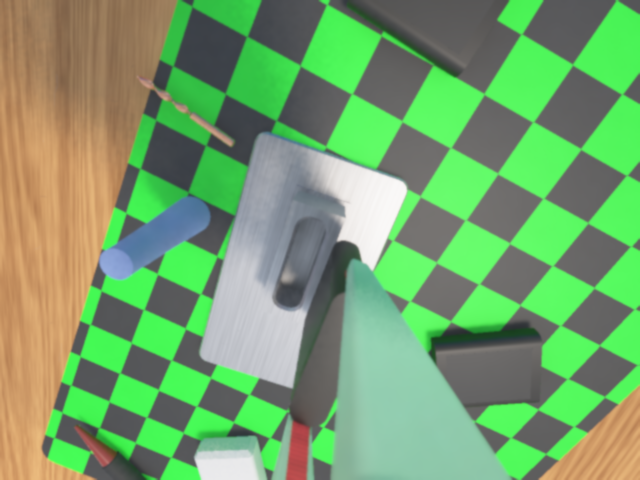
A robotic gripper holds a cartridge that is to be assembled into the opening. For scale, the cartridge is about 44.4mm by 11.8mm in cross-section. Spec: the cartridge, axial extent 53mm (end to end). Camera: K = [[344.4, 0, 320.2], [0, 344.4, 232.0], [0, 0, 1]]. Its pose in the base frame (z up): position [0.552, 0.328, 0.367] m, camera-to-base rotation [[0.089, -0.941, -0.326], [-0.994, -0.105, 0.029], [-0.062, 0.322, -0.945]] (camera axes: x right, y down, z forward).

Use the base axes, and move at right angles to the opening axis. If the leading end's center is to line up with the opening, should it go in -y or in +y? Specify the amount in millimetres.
+y, 15.1 mm

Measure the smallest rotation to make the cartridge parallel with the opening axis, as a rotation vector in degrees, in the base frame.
[-1, -5, 0]

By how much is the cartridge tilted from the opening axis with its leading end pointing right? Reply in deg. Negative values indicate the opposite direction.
0

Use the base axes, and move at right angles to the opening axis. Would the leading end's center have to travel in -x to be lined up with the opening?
No

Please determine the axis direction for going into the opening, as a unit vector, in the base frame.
[0.00, 0.00, -1.00]

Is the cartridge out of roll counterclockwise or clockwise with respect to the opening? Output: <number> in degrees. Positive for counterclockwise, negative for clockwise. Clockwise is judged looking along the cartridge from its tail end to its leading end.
-1

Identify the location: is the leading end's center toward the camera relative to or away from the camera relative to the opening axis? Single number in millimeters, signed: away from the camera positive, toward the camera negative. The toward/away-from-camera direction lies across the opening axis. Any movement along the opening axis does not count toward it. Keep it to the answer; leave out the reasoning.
3.8

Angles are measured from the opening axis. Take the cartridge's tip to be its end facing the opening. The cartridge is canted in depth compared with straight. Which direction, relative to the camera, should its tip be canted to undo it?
Toward the camera

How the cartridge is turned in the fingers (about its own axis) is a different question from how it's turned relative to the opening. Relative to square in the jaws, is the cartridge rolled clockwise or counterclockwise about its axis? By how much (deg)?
0 degrees

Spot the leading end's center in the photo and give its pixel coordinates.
(331, 288)

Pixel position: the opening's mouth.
(299, 266)

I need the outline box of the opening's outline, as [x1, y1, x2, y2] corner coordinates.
[275, 219, 324, 309]

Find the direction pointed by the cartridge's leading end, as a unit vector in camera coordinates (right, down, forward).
[0.04, -0.24, 0.97]

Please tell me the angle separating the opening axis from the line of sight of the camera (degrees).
25 degrees

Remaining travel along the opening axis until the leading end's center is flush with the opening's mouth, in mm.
7.8 mm

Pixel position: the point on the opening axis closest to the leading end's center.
(297, 274)

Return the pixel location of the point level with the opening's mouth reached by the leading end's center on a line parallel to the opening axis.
(331, 280)
